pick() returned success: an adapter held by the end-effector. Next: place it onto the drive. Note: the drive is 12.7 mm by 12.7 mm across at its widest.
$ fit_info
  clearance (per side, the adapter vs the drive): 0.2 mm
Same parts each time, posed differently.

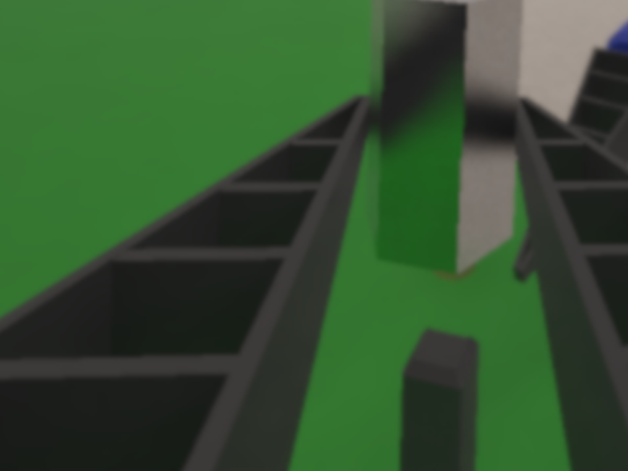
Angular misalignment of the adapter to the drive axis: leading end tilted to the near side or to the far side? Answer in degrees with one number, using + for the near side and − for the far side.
-3.6
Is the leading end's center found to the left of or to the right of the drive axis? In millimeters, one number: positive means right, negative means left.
-1.7
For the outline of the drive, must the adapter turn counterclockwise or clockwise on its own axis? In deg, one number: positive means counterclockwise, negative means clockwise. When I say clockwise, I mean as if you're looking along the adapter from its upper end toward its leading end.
-3.2
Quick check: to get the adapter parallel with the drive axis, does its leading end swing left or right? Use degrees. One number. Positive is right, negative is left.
0.5
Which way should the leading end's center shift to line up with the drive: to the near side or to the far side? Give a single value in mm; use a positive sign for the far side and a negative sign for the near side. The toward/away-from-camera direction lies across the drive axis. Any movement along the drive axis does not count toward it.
4.6
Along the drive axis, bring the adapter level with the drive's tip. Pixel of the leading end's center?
x=433, y=365

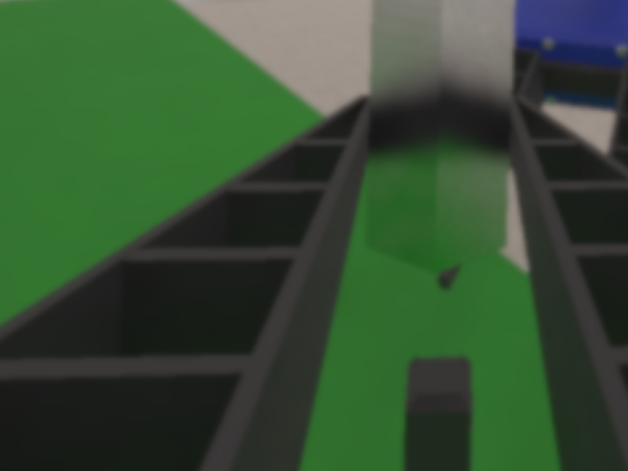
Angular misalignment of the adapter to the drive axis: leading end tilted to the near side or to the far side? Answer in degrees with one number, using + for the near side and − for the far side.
0.0
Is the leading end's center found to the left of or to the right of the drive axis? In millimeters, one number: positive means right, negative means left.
-1.2
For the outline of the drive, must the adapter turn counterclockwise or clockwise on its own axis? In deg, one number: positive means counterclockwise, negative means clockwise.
31.5
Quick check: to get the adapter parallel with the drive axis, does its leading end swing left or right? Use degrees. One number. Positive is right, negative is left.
0.0
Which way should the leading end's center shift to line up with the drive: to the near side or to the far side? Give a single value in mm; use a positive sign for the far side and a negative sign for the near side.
1.0
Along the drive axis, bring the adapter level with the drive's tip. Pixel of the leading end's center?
x=433, y=378

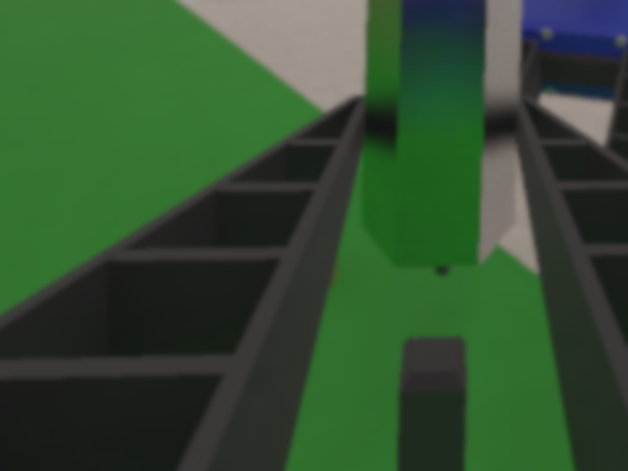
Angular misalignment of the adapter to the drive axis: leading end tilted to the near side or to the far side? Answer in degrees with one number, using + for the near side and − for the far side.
0.0
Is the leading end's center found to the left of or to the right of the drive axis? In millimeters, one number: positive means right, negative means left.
0.0
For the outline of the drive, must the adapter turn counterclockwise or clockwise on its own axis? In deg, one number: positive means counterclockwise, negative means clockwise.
0.0
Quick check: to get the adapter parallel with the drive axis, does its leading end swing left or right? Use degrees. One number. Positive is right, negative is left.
0.0
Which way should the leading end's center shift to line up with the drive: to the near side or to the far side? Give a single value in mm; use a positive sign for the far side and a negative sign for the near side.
0.0
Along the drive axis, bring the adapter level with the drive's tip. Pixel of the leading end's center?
x=434, y=353

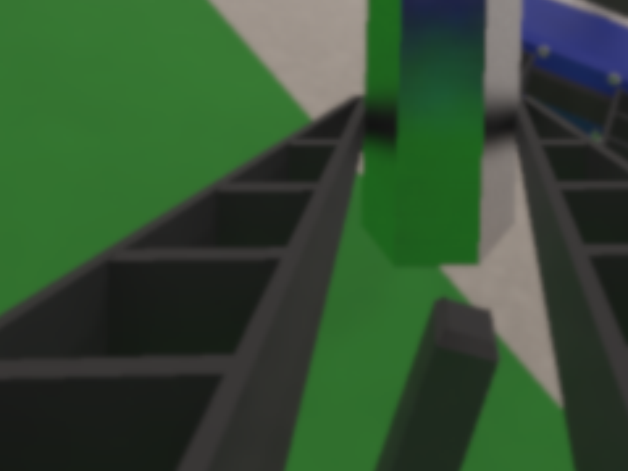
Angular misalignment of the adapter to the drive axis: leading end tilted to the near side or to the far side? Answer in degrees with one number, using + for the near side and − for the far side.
-5.0
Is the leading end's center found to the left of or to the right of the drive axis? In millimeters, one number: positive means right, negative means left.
-11.5
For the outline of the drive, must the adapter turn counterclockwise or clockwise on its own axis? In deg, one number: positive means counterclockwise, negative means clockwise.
3.0
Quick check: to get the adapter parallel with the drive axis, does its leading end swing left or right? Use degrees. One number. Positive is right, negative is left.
-17.3
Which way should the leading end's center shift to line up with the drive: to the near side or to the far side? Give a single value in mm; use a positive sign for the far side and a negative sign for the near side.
2.7
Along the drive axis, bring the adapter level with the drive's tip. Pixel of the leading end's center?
x=410, y=301

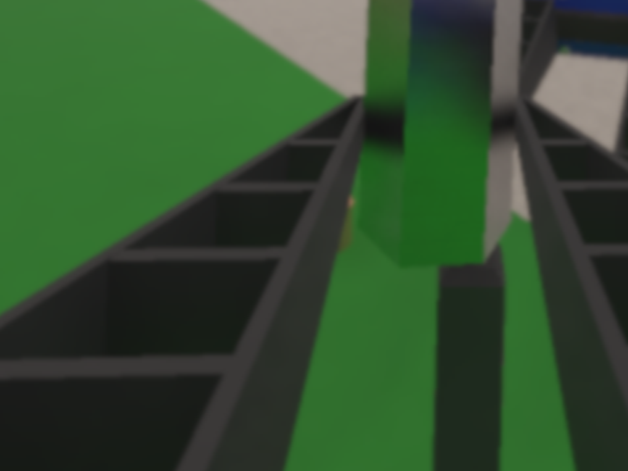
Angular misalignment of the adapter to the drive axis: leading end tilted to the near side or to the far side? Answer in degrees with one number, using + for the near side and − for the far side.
0.6
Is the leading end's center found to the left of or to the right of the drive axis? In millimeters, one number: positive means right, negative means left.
-7.0
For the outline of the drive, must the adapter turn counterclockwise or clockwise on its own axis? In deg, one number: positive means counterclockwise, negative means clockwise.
-5.9
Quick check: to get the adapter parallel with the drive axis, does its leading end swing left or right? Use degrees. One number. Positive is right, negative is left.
0.9
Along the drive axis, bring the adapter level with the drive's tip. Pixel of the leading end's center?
x=434, y=254

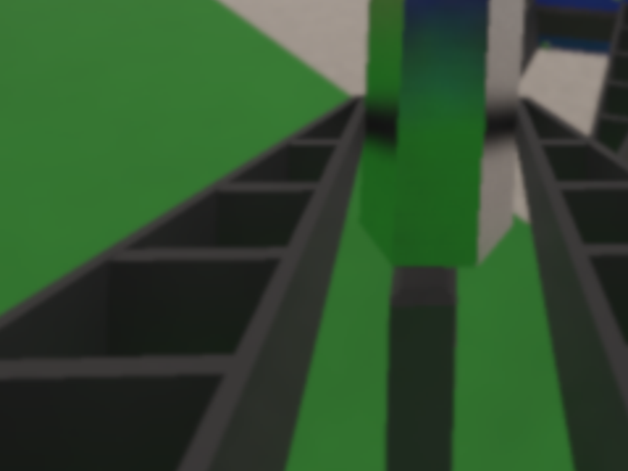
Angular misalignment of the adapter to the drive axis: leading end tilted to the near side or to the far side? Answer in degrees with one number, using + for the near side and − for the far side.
1.1
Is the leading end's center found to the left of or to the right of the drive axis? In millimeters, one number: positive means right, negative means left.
1.9
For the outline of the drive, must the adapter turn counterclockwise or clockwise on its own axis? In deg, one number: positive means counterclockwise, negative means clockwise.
0.0
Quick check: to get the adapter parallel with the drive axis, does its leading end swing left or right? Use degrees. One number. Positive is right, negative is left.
1.0
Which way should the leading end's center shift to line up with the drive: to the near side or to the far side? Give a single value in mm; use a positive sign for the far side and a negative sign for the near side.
-0.3
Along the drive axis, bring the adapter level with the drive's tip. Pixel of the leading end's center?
x=434, y=270

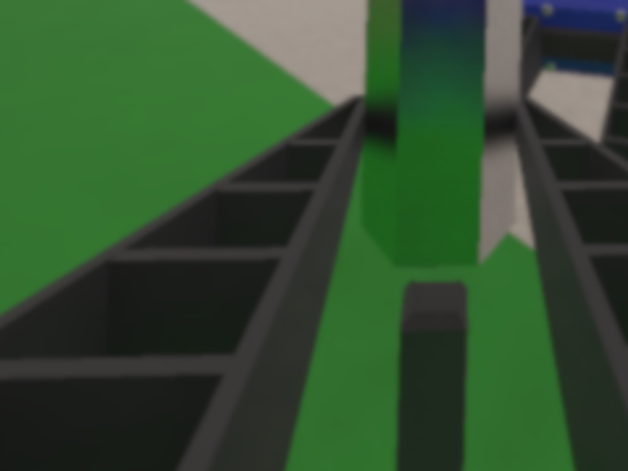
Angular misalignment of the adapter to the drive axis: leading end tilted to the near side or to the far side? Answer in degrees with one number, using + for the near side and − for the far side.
0.0
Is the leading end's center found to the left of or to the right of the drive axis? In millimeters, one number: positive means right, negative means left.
0.2
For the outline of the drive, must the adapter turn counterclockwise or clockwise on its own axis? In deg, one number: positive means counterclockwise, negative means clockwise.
0.0
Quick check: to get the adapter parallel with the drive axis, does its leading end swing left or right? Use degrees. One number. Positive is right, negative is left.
0.0
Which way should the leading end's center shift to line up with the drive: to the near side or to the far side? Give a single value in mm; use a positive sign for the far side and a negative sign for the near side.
0.0
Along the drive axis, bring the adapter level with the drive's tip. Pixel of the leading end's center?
x=435, y=296

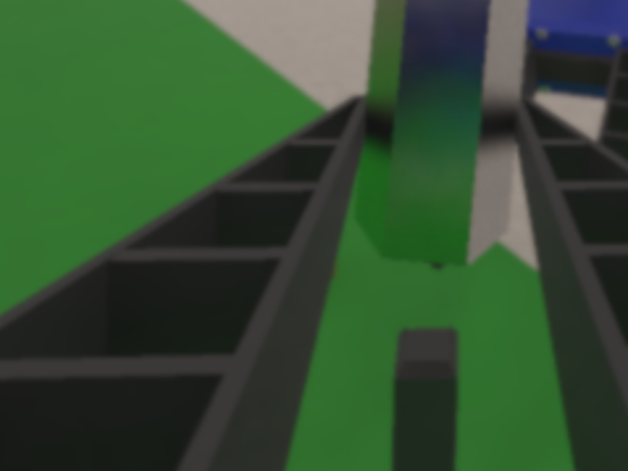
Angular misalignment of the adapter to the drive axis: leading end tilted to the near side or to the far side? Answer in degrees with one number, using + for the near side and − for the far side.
4.0
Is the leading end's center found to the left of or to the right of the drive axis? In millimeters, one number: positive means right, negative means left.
0.0
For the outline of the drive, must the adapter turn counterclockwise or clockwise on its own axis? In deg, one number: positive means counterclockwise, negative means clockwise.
3.6
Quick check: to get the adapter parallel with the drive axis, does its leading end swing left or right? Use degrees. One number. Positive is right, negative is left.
3.6
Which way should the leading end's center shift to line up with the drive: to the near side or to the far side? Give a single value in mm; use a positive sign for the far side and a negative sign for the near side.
7.6
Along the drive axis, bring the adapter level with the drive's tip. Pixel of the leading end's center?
x=426, y=373
